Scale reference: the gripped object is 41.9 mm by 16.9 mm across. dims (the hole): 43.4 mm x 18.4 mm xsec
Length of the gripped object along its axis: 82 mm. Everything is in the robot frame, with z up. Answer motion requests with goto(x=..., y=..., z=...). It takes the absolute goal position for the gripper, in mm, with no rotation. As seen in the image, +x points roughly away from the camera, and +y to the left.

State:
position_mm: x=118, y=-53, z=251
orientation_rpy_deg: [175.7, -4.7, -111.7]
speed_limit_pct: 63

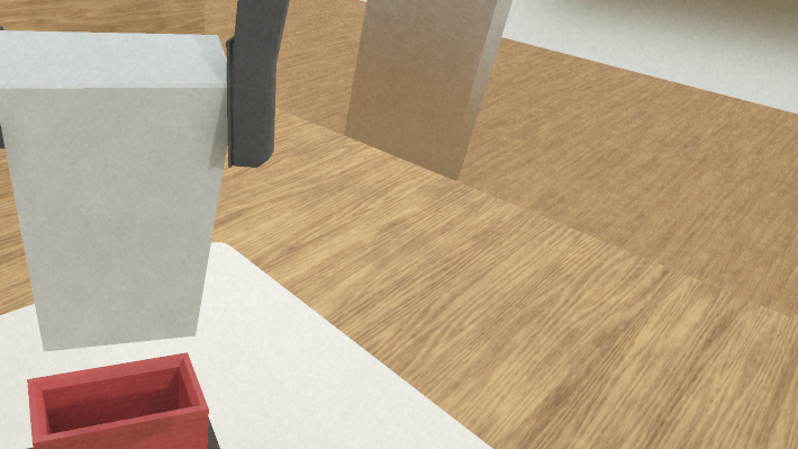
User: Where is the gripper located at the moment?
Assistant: x=118, y=-53, z=251
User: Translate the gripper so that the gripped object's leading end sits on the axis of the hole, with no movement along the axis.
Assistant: goto(x=114, y=-51, z=251)
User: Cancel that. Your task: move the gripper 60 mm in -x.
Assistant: goto(x=58, y=-53, z=251)
